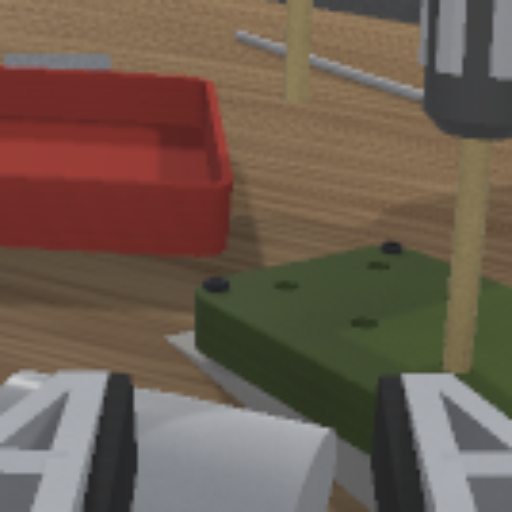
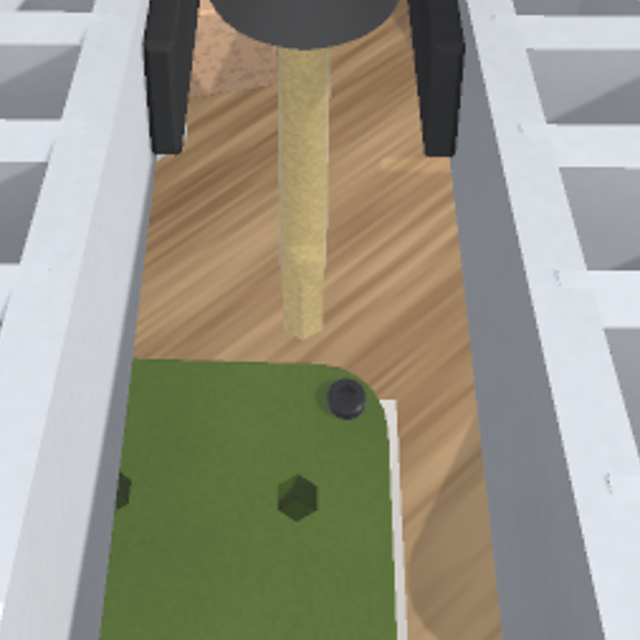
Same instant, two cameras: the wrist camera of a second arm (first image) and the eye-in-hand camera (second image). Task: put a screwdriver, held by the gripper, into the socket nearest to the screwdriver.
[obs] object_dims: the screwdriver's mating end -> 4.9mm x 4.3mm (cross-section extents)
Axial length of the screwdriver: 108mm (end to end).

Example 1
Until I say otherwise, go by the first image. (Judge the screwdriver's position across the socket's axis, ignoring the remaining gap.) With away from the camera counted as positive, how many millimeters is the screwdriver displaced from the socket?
1.2 mm
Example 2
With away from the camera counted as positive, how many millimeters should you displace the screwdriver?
-1.2 mm
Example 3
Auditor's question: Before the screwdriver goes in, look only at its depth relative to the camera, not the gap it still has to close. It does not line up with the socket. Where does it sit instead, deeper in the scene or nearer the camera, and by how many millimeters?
Deeper in the scene, 1.2 mm
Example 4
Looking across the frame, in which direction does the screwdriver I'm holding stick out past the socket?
To the right.
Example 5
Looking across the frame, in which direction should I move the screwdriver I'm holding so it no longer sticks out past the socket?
To the left.
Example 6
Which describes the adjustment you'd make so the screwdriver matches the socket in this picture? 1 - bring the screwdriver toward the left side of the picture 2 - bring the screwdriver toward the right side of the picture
1
